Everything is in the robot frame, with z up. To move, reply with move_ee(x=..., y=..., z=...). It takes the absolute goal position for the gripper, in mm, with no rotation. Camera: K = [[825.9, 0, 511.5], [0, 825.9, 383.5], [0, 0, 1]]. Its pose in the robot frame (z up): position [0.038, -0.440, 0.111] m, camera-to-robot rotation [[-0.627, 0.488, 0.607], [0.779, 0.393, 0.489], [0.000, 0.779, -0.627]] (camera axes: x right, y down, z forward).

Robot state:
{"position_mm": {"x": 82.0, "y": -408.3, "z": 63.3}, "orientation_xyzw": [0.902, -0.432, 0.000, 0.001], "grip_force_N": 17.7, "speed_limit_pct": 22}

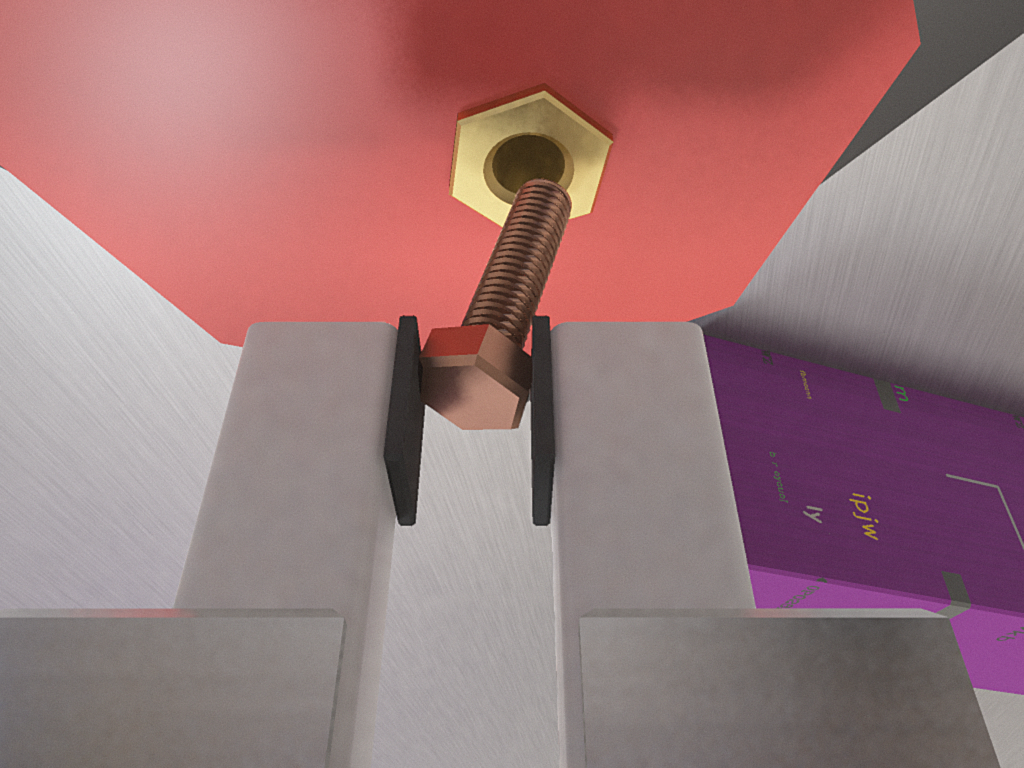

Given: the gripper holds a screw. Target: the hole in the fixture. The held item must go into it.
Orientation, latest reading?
[0.902, -0.432, 0.000, 0.001]
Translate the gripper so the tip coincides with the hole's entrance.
move_ee(x=81.5, y=-410.8, z=61.1)
